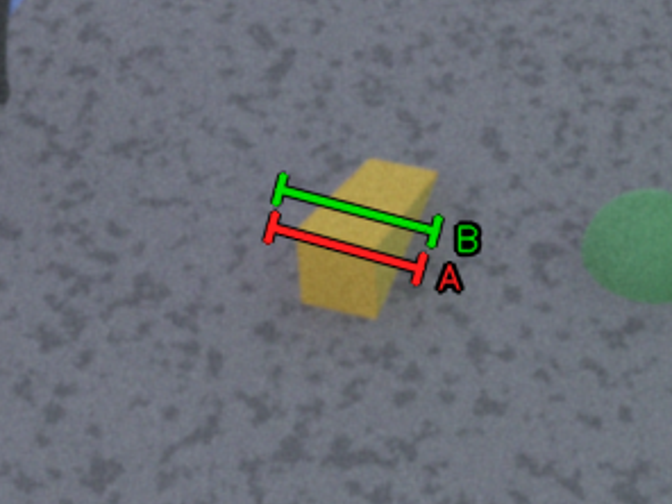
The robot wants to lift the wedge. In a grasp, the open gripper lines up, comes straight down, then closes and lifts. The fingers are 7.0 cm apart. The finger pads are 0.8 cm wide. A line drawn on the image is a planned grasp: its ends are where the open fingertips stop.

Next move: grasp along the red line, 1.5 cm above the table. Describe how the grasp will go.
It's held firmly, and lifts cleanly.
